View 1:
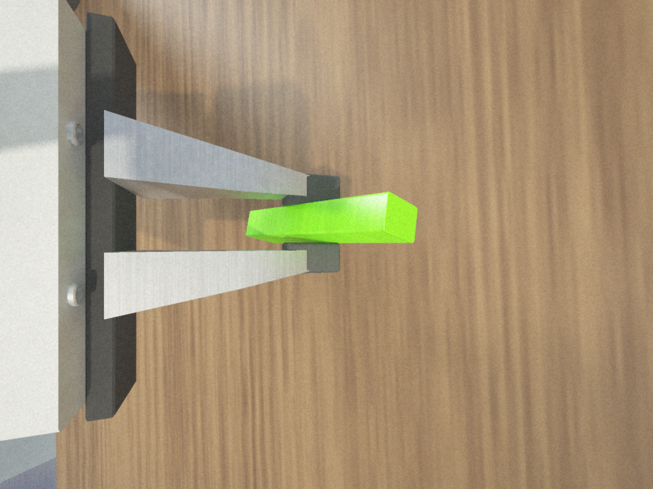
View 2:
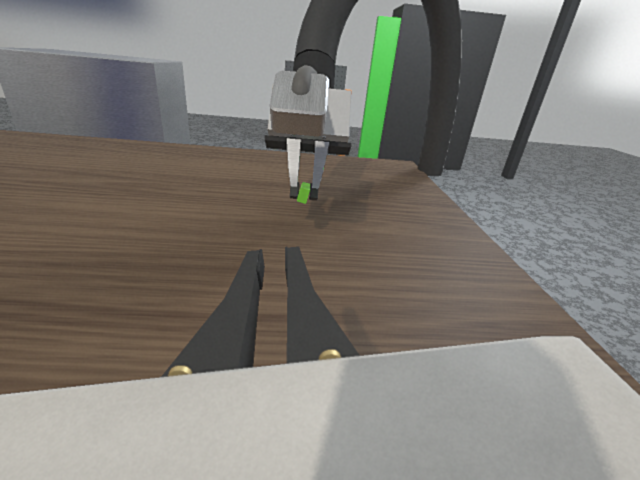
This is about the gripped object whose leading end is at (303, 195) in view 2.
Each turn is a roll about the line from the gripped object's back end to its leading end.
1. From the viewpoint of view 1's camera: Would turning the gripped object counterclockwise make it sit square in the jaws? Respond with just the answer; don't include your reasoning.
yes

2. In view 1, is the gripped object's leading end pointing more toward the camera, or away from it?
toward

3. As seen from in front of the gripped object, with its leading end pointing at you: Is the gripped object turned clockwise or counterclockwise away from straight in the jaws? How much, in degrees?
11° clockwise
